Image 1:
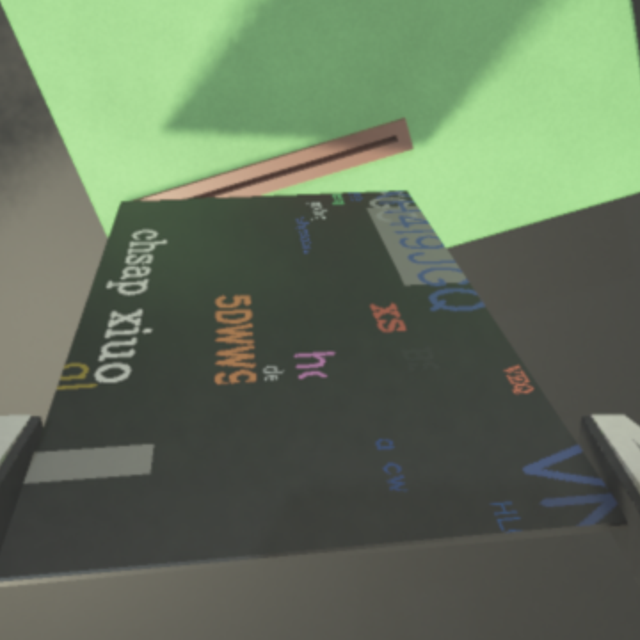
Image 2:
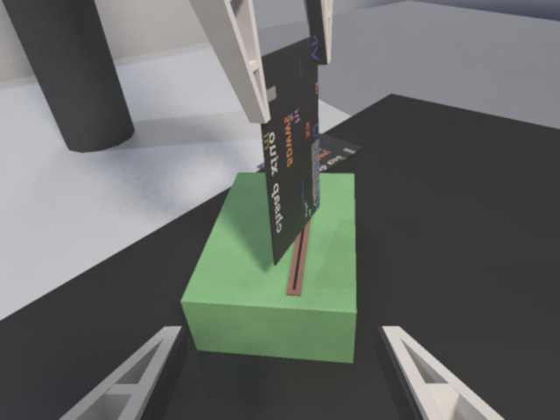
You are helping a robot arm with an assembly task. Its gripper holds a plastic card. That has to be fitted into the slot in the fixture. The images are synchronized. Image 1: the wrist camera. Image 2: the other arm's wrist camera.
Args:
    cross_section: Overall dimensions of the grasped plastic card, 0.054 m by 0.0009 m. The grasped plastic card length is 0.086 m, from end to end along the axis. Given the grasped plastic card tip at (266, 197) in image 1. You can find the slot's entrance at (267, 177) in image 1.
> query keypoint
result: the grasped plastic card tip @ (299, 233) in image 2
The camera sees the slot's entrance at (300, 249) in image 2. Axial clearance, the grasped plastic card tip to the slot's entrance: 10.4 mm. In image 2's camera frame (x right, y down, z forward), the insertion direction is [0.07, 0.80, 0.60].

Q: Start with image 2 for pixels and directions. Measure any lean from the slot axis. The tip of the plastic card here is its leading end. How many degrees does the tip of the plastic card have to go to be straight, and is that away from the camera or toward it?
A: 5°, away from the camera

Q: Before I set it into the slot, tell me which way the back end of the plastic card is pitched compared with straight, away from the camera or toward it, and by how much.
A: Away from the camera by 5°

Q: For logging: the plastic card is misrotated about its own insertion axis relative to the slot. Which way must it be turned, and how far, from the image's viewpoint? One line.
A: counterclockwise 17 degrees

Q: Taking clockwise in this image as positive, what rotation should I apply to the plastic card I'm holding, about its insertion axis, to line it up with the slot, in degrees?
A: -17°

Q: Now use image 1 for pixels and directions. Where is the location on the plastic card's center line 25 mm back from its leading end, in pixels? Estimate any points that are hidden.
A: (275, 252)

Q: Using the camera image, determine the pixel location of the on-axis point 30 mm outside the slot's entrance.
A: (263, 242)

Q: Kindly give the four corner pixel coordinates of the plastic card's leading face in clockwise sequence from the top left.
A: (128, 200), (399, 189), (399, 194), (128, 204)

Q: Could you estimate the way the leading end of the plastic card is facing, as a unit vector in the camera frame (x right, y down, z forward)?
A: [-0.12, -0.34, 0.93]

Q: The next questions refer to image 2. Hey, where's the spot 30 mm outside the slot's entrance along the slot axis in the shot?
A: (297, 200)

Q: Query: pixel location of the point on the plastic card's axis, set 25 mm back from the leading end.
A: (297, 188)

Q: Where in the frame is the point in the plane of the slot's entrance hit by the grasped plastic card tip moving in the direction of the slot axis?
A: (300, 248)

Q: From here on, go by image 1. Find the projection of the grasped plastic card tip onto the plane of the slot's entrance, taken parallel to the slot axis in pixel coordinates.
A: (268, 177)

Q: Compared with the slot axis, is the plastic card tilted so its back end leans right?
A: Yes

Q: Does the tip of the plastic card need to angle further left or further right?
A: Further right
